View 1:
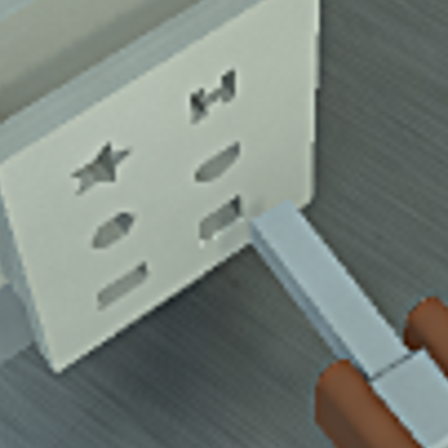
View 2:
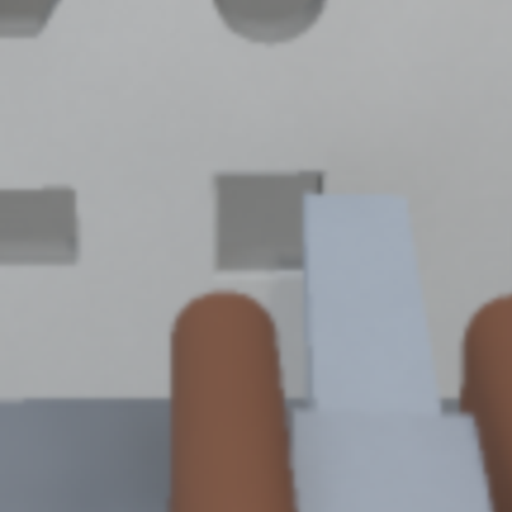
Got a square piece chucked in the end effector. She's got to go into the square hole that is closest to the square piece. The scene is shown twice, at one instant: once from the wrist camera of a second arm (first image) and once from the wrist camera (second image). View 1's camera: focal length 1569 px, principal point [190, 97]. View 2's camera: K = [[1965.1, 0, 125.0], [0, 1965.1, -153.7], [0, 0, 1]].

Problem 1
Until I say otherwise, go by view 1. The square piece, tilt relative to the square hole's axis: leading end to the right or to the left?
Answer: right
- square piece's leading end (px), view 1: [269, 220]
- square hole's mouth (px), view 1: [221, 220]
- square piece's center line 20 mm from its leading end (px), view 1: [344, 316]
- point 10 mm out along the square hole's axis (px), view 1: [259, 265]
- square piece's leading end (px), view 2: [353, 240]
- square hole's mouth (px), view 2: [269, 225]
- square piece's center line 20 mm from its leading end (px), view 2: [367, 381]
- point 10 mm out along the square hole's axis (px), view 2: [277, 286]
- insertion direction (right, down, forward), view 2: [0.02, -0.24, 0.97]
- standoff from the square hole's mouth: 5.1 mm
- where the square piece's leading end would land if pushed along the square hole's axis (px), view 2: [347, 210]
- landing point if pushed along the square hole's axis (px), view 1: [250, 197]
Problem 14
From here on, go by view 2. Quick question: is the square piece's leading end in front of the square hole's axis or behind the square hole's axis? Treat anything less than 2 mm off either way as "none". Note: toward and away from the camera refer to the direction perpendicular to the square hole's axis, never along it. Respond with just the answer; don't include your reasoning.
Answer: none
